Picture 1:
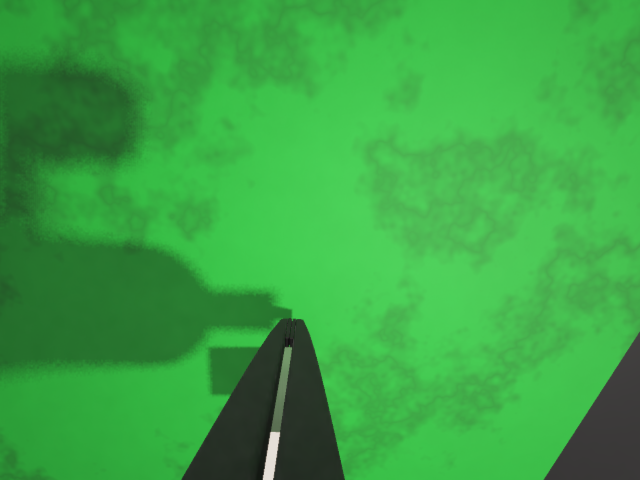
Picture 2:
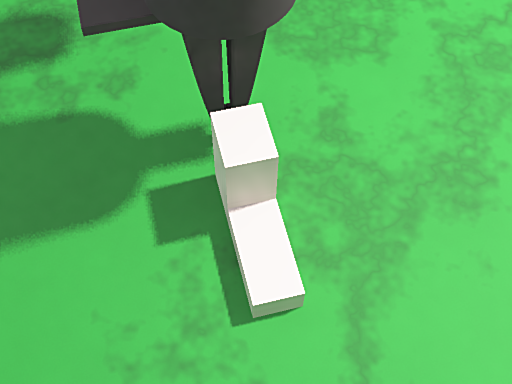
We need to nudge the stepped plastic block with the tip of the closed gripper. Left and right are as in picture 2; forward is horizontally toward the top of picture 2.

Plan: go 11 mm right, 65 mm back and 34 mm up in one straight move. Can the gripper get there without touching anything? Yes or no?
No
